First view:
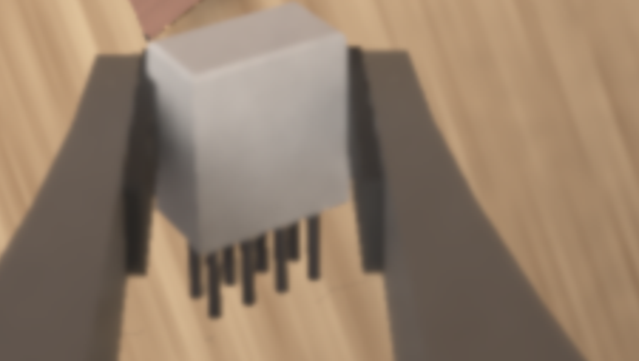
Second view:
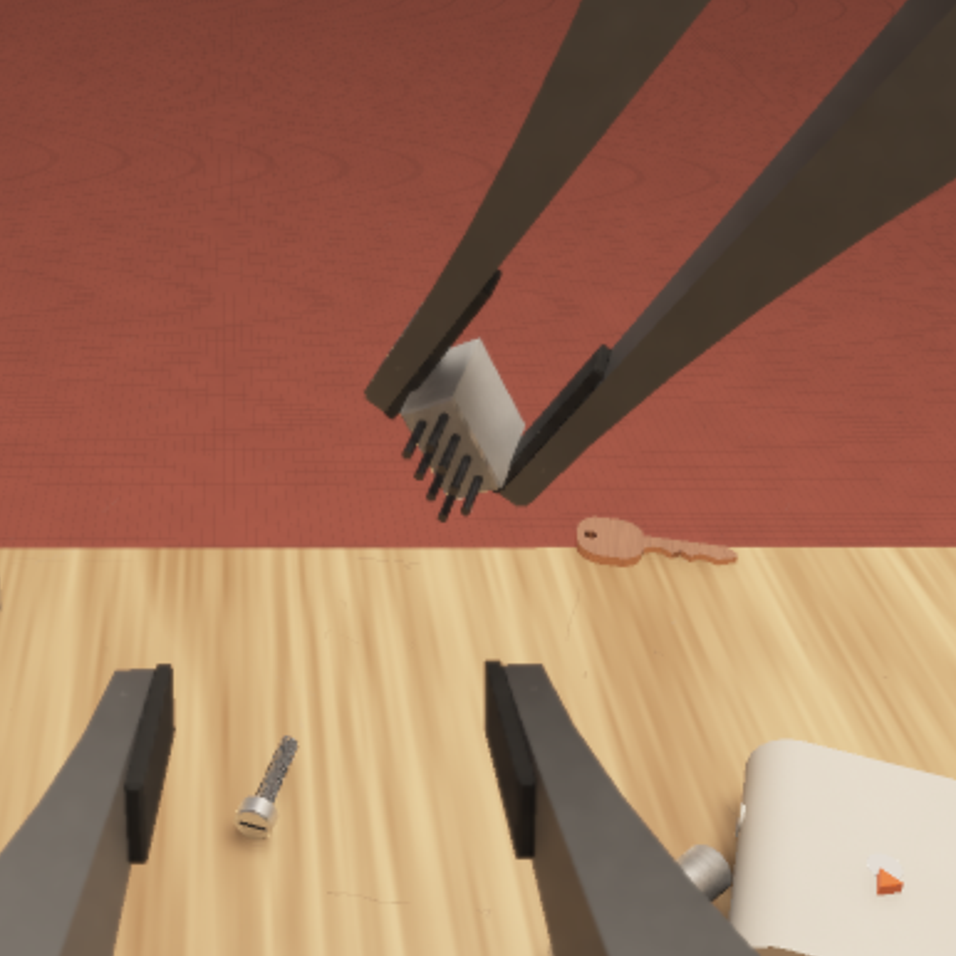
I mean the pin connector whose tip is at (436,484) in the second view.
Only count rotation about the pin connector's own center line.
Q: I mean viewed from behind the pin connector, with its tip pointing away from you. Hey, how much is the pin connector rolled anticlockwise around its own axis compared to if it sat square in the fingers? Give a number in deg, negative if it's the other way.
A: +30

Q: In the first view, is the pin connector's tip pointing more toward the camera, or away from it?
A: away
